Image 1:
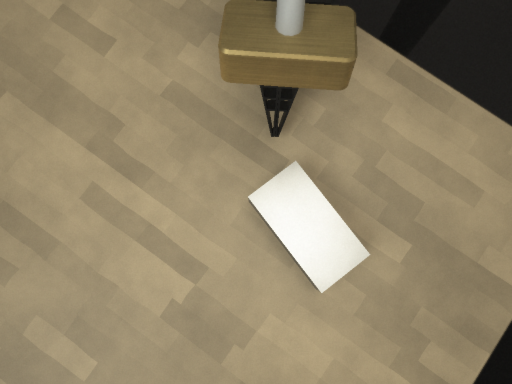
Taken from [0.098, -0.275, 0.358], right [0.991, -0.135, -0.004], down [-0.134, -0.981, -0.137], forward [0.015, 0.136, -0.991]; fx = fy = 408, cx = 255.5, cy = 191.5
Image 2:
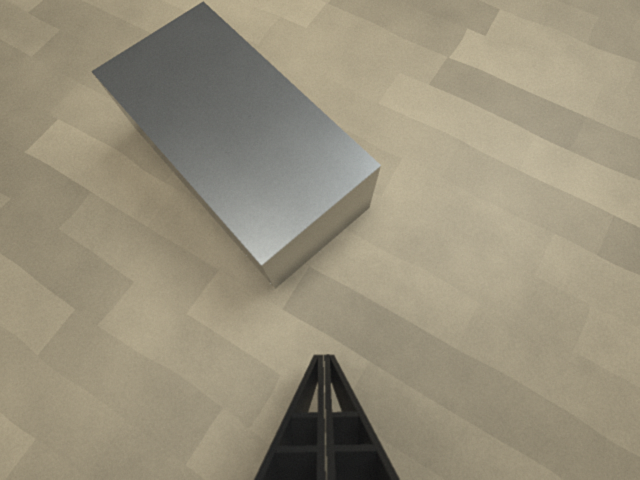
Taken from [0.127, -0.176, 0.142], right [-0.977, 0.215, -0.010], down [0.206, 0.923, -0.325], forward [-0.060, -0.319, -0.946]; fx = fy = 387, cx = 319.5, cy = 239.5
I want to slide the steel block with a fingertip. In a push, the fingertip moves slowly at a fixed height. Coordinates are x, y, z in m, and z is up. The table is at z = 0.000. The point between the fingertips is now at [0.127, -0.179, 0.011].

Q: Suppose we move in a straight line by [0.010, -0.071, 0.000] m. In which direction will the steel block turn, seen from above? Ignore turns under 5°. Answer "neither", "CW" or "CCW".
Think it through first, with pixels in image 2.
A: The push goes from [324, 365] to [257, 179].
In image 2, it goes mostly up.
The center of mass is at [239, 144]. Projected to the push's height, it's at [242, 152].
The push's line passes through the center of mass.
Pushing up, through the center of mass, slides it with almost no turn.
Answer: neither

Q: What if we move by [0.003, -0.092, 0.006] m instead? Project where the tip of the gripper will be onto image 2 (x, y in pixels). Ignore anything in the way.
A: [262, 119]

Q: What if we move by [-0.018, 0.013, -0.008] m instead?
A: [385, 392]

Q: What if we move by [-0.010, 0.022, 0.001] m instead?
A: [372, 432]
